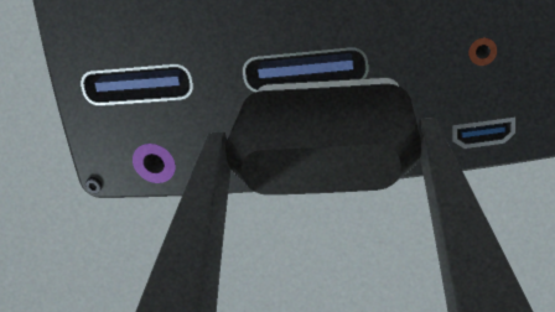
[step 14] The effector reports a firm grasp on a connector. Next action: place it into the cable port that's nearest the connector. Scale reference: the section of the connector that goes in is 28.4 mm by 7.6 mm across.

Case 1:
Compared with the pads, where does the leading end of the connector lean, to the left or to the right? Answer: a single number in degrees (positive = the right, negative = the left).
2
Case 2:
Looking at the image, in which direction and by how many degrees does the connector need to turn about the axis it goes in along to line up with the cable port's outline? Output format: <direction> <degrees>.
counterclockwise 2
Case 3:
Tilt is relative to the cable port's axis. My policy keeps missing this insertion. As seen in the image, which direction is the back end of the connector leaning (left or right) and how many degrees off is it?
Left, 2 degrees
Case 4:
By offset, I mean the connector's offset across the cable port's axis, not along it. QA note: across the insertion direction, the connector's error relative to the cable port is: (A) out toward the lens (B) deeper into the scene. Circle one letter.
A
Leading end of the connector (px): [327, 99]
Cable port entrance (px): [305, 70]
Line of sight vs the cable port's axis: 20°
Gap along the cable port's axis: 26.0 mm
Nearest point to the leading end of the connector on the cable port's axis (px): [300, 115]
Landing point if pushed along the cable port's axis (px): [328, 56]
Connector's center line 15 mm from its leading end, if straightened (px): [327, 133]
